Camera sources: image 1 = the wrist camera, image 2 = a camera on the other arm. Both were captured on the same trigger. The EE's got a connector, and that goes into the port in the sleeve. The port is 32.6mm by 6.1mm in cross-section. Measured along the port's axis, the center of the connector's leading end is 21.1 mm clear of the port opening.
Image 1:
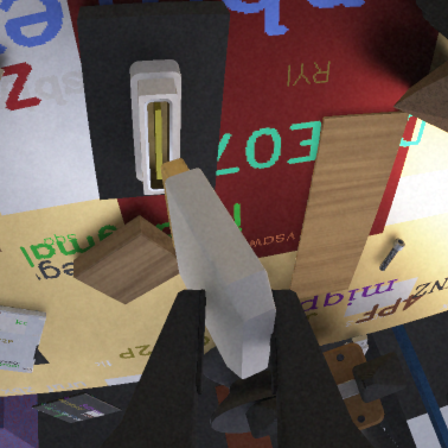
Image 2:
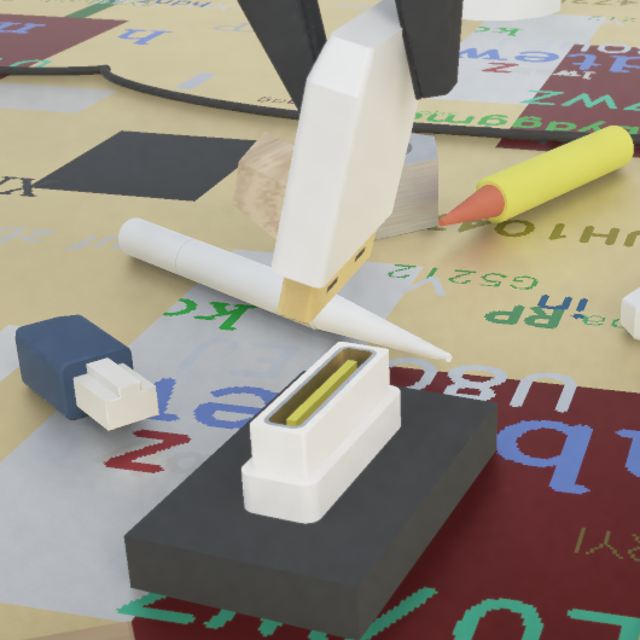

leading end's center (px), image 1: (177, 206)
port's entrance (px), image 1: (159, 148)
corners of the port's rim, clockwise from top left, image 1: (146, 102), (169, 100), (169, 188), (150, 189)
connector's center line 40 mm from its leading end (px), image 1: (246, 329)
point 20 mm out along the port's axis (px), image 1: (165, 196)
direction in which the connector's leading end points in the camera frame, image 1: [-0.44, -0.65, 0.62]
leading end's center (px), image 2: (326, 282)
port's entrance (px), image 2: (322, 385)
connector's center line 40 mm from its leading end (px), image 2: (375, 53)
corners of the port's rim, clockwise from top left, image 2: (265, 421), (344, 347), (374, 352), (298, 427)
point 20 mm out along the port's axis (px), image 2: (317, 280)
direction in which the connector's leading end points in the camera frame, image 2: [-0.23, 0.81, 0.53]
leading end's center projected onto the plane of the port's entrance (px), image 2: (331, 394)
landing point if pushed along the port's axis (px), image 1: (169, 155)

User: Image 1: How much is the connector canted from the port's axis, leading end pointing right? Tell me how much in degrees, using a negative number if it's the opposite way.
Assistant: -14

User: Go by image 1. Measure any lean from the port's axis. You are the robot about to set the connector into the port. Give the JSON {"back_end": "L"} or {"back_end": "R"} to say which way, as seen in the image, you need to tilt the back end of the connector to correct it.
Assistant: {"back_end": "L"}

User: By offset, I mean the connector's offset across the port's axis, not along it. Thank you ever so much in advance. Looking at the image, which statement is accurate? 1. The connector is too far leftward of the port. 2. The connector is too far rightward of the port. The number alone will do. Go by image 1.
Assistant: 2

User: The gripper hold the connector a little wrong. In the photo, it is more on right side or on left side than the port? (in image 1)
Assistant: Right side

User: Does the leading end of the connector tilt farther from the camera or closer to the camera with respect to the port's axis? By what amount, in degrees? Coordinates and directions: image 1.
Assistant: 0°

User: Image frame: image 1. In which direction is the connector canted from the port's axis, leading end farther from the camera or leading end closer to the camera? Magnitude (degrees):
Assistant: 0°

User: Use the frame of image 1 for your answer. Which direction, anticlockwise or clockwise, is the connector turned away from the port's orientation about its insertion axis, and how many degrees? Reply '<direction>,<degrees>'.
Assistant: anticlockwise,5

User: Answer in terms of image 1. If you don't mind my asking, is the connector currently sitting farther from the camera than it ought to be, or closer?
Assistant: farther

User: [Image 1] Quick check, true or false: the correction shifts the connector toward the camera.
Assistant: True
